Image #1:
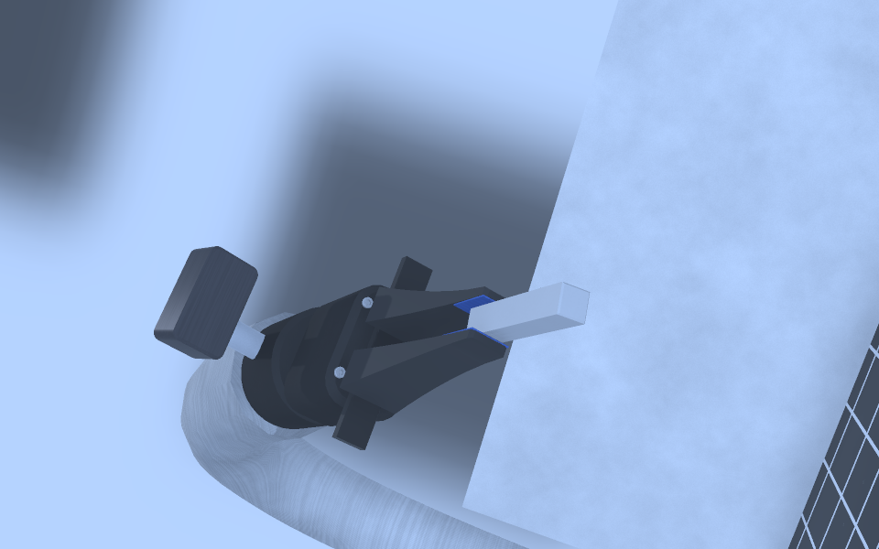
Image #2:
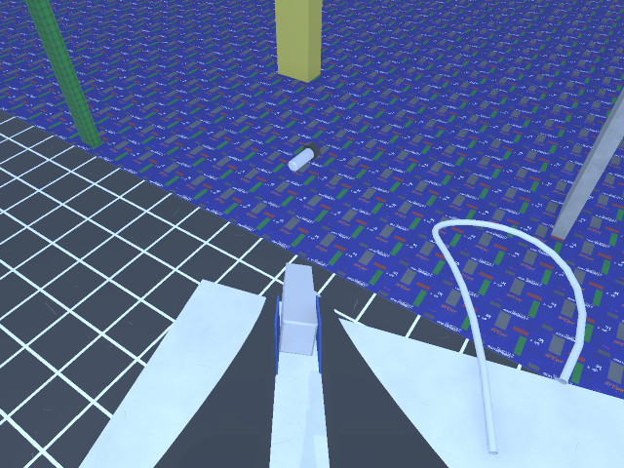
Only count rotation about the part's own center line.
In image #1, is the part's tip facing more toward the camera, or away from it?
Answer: toward
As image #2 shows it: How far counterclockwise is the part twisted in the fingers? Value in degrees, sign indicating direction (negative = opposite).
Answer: -9
